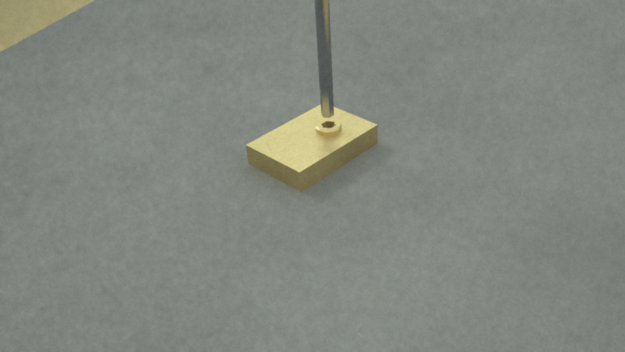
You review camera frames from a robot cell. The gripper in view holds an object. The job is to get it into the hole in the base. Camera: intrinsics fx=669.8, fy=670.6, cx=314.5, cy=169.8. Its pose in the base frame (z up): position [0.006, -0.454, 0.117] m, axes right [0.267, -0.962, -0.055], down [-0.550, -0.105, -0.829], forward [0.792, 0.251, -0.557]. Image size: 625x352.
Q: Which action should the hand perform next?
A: It's lined up and straight, so guide it straight in.

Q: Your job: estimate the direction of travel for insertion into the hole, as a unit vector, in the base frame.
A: [0.00, 0.00, -1.00]

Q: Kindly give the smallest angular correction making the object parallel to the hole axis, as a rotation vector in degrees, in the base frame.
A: [0, 0, 0]

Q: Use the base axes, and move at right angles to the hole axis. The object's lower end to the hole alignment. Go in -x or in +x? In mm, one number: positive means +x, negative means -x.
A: 0

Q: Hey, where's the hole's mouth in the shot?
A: (328, 124)

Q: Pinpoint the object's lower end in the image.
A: (327, 115)

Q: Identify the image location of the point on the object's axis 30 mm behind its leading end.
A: (323, 25)

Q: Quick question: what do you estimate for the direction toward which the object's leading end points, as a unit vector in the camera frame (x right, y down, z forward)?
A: [0.06, 0.83, 0.56]

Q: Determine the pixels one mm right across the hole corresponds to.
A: 3.1

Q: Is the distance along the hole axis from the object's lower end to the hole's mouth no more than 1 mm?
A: No

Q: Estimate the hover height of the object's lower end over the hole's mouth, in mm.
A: 3 mm

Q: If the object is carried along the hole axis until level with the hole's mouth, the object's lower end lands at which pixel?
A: (328, 124)

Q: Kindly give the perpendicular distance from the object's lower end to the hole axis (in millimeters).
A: 0 mm
